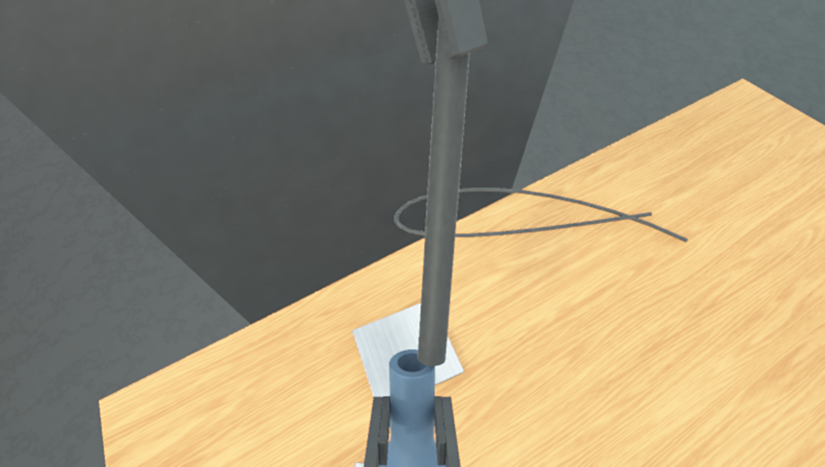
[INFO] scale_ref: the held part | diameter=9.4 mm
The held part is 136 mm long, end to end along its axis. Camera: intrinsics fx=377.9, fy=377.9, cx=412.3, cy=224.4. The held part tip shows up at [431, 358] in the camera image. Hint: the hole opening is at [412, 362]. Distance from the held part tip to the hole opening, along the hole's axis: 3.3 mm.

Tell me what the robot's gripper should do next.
Swing the held part's back end 3 degrees left and 5 degrees towards the camera, pivoting on its leading end. Shift the held part 6.4 mm left and 2.3 mm away from the camera. Then slide it straight in.
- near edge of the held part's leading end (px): [431, 366]
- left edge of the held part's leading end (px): [417, 357]
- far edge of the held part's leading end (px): [431, 350]
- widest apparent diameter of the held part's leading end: 29 px
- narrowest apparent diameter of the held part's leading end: 15 px
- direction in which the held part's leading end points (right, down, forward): [-0.05, 0.98, 0.19]
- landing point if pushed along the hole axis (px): [431, 366]
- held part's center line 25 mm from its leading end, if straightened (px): [432, 288]
